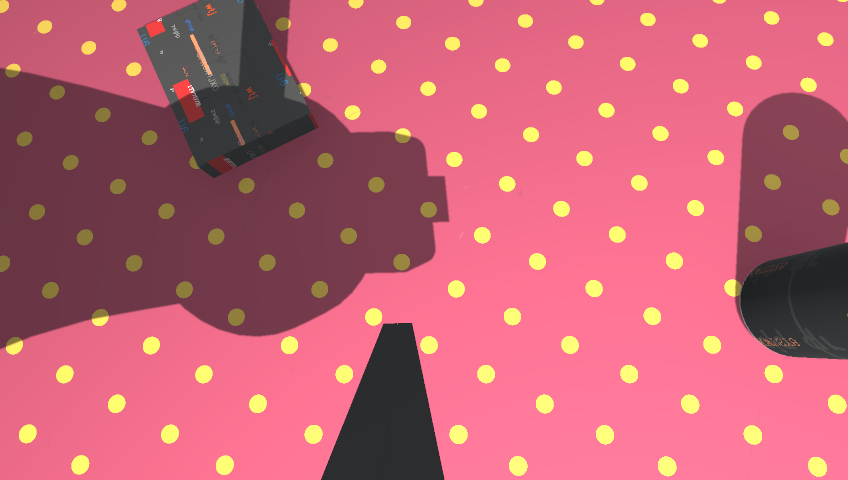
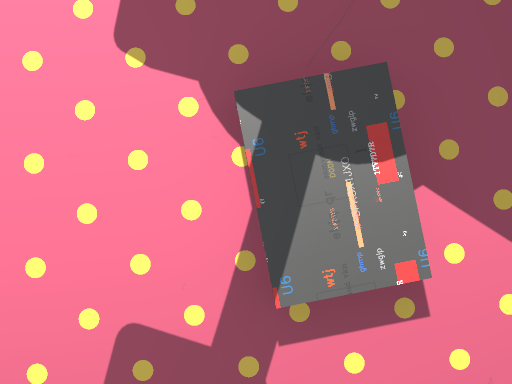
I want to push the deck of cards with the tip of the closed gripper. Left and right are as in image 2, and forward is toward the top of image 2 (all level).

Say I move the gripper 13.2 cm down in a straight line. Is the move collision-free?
No.
